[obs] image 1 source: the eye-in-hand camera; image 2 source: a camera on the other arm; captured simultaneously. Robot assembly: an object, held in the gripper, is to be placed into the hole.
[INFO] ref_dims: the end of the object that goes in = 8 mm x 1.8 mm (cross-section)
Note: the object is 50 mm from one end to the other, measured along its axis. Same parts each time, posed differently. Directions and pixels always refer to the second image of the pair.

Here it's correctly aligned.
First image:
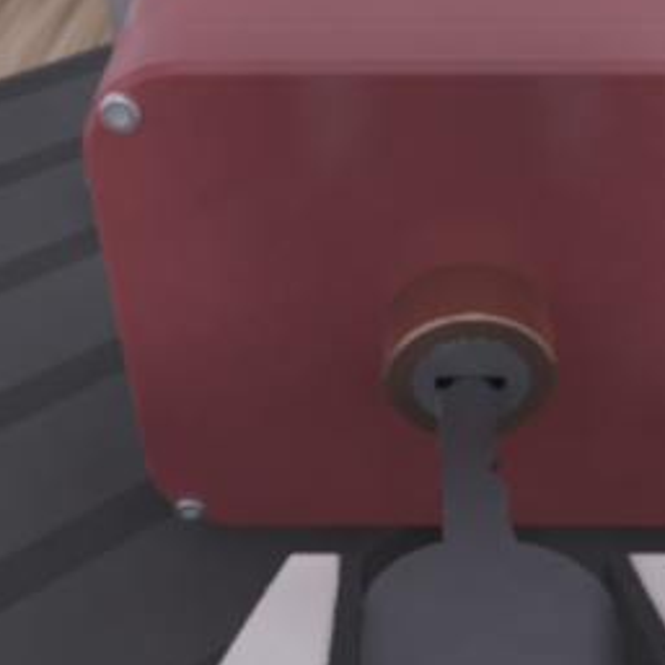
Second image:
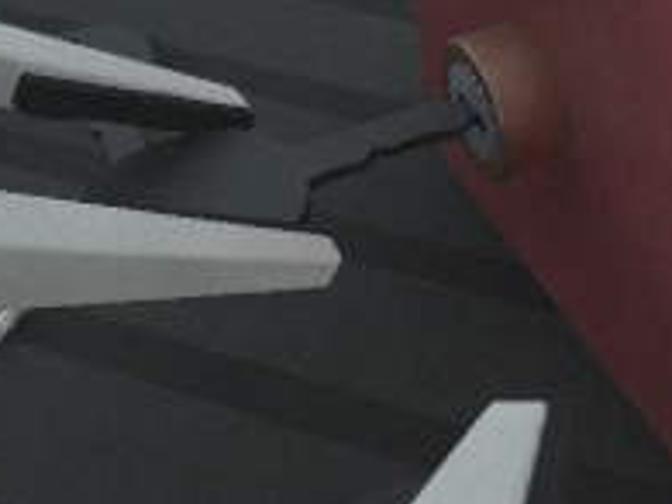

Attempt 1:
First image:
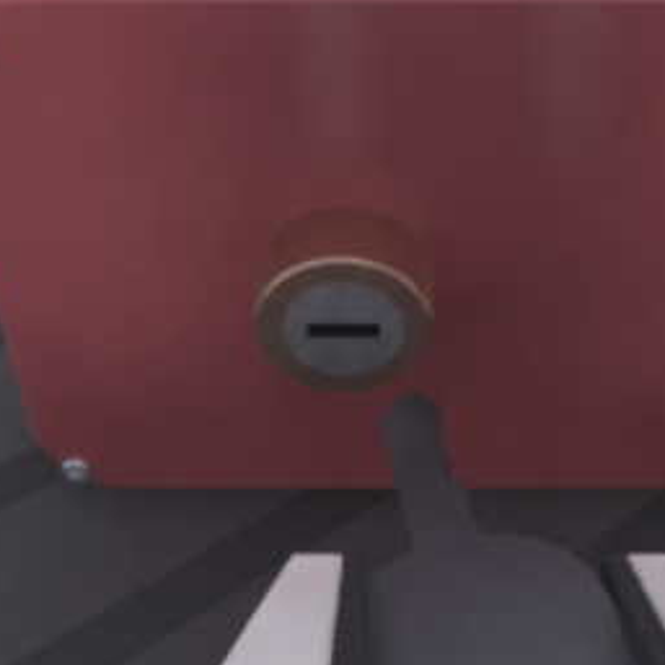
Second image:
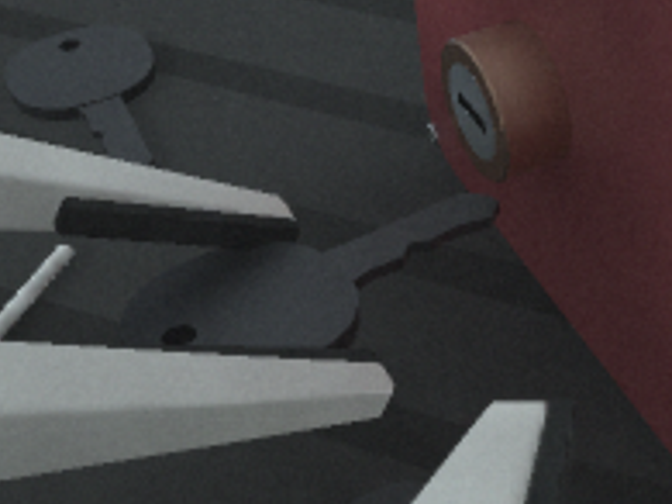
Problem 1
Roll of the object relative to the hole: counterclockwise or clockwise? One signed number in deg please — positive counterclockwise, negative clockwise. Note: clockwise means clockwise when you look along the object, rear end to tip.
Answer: 6
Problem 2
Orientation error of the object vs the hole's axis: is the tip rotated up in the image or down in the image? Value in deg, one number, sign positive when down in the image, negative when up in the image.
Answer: -3
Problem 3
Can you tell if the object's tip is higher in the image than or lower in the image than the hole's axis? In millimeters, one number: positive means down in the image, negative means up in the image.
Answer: 12.8
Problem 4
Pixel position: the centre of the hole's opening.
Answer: [471, 112]
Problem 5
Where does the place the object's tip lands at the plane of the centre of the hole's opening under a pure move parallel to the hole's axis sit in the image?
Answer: [501, 201]
